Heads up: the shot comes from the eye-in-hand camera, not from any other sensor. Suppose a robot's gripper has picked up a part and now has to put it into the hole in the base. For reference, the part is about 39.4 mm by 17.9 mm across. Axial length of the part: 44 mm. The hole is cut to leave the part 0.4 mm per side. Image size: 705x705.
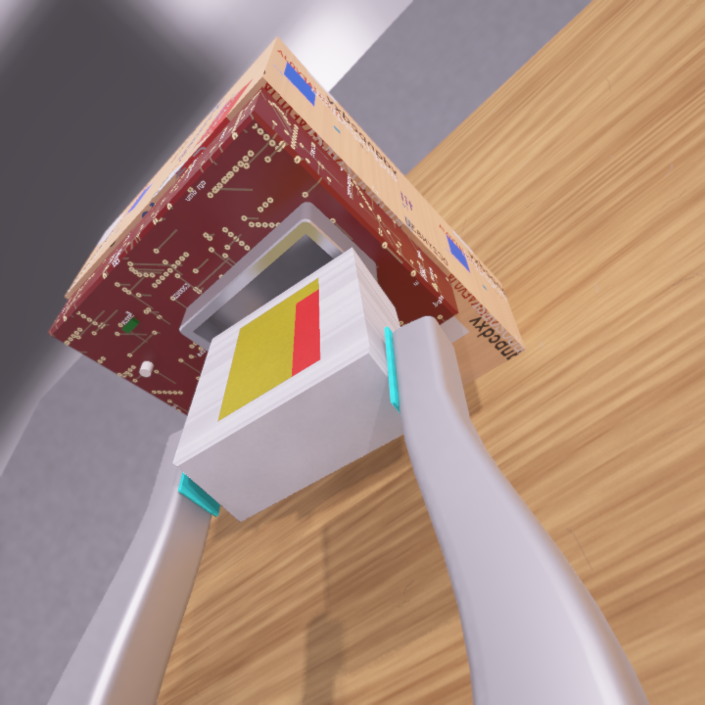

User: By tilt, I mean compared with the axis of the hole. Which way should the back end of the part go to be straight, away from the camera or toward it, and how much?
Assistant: Away from the camera, 11 degrees.
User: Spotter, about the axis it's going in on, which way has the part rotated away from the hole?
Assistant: Clockwise
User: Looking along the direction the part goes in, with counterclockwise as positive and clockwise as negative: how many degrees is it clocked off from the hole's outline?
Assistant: -10°
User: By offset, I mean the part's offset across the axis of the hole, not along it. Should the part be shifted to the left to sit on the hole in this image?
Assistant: Yes
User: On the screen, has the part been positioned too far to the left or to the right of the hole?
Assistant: It has been positioned too far to the right.
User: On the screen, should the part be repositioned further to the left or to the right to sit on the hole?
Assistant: It should be repositioned further to the left.
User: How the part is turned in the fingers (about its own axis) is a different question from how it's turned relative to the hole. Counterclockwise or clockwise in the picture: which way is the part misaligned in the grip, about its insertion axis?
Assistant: counterclockwise
